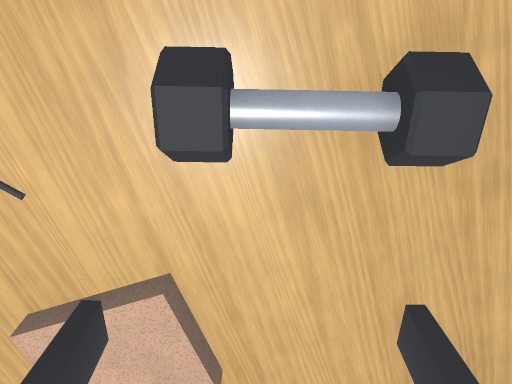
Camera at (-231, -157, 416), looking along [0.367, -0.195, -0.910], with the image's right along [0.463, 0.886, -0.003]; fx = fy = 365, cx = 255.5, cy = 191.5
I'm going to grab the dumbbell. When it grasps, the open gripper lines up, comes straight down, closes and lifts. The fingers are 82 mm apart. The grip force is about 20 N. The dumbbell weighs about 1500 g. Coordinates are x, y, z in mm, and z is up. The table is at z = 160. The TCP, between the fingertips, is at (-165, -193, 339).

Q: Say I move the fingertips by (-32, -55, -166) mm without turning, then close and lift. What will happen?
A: A finger hits the dumbbell on the way in.

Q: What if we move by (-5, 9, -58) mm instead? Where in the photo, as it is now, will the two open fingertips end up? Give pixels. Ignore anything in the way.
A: (167, 201) and (367, 204)

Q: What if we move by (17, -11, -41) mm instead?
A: (148, 284) and (352, 286)

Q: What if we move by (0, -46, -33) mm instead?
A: (41, 299) and (255, 301)

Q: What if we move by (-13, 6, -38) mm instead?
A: (138, 211) and (368, 214)

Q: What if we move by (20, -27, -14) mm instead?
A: (94, 358) and (330, 361)

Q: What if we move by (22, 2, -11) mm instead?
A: (164, 340) and (416, 343)
